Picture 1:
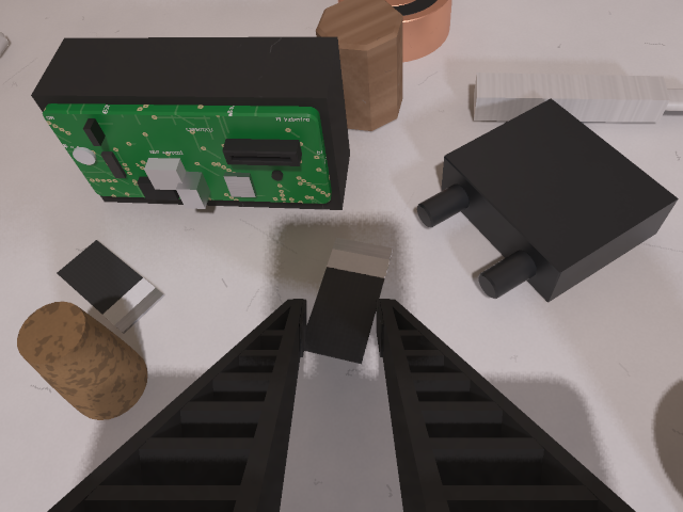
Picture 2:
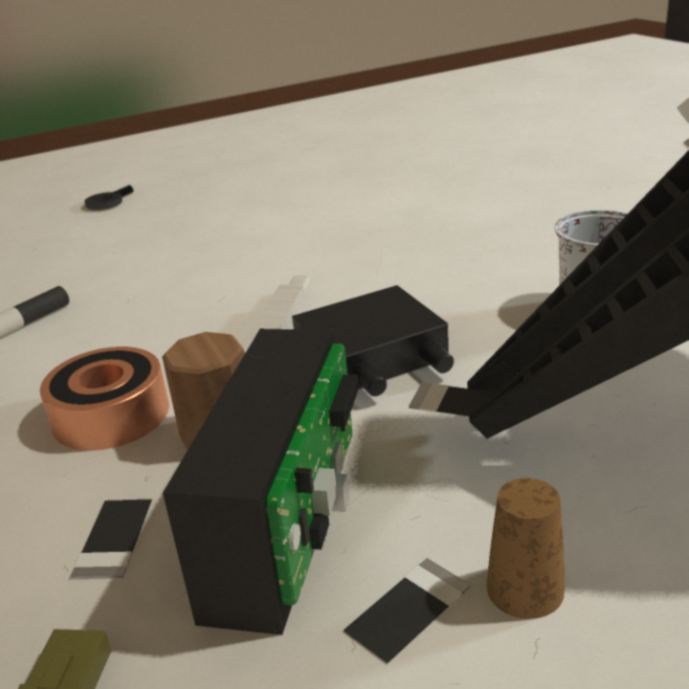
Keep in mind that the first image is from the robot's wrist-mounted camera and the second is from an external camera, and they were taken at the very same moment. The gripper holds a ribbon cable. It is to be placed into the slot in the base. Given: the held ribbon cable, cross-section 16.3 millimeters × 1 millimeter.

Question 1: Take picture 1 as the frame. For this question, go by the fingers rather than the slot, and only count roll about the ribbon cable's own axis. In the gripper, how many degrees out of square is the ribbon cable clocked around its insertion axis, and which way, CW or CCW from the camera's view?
4.2° CCW
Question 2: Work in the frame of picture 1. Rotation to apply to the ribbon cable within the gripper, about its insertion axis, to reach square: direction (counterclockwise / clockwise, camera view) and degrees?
clockwise, 4.2°
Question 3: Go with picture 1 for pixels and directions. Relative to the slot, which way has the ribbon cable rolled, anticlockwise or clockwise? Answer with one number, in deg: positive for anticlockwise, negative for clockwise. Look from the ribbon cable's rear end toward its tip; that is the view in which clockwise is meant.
-1.0
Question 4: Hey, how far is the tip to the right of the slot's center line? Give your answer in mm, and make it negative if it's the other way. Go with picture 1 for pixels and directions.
+33
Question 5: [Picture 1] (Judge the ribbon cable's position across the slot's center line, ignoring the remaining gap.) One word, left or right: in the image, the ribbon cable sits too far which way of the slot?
right
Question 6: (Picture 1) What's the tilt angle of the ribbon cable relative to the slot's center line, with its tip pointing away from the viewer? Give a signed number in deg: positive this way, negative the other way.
-2.1
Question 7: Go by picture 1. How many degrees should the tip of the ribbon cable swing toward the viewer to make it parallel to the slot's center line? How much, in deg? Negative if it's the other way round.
-2.1
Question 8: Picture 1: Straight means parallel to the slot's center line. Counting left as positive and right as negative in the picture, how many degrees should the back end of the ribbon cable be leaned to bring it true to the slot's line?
-8.9°
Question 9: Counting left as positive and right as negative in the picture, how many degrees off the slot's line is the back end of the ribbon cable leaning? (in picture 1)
8.9°
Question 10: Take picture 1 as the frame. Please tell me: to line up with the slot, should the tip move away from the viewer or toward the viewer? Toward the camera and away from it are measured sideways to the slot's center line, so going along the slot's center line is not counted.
Toward
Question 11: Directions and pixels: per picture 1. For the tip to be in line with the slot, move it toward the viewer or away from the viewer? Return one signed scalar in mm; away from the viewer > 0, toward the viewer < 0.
-9
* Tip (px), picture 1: (364, 243)
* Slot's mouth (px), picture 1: (260, 159)
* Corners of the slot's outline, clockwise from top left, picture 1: (230, 156), (290, 158), (291, 162), (232, 160)
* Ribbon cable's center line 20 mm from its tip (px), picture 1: (345, 304)
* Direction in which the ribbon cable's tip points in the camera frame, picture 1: [0.27, -0.82, 0.51]
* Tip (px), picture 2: (415, 394)
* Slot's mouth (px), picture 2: (352, 400)
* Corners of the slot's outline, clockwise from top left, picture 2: (357, 383), (357, 387), (346, 418), (346, 413)
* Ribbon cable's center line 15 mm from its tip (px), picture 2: (456, 400)
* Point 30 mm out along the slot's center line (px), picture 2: (446, 404)
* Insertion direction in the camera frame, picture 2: [-0.98, -0.03, 0.20]
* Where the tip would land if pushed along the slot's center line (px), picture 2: (372, 392)
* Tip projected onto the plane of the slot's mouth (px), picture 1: (369, 200)
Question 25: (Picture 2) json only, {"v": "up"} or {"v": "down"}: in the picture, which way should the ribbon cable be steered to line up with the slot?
{"v": "down"}
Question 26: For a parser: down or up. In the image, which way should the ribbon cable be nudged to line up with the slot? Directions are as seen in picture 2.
down
